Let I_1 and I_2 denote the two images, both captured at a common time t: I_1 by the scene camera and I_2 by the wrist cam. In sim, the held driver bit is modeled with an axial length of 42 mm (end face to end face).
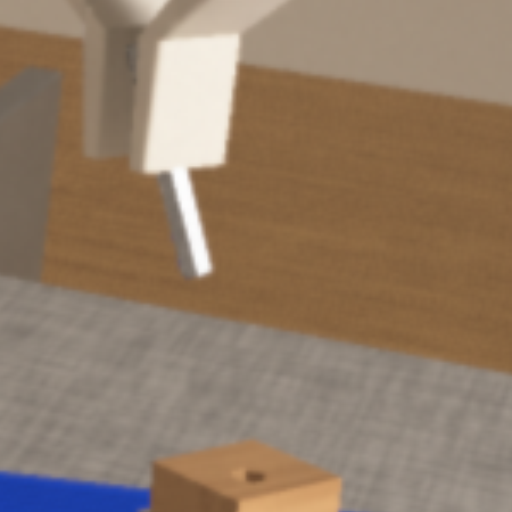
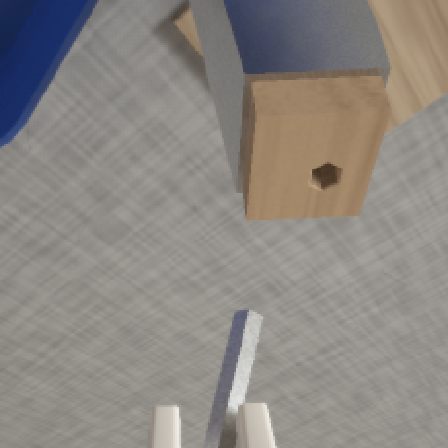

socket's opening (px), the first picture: [249, 475]
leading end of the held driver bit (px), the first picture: [196, 274]
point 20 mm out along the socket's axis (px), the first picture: [257, 366]
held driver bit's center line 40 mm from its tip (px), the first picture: [140, 52]
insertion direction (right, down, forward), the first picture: [-0.01, 0.94, 0.33]
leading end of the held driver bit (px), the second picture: [248, 315]
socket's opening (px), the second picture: [325, 177]
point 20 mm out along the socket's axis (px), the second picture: [340, 255]
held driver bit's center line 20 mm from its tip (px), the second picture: [223, 425]
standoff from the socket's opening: 32.3 mm
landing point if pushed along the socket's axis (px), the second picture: [235, 182]
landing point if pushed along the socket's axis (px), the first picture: [185, 447]
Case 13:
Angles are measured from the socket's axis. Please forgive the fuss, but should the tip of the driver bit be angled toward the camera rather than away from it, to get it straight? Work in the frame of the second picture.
No
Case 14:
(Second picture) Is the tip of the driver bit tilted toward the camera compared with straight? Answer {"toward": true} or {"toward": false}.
{"toward": true}
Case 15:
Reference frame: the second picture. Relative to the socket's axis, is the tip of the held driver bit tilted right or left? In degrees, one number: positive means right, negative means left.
+17
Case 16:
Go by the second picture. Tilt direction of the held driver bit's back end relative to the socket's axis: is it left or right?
left
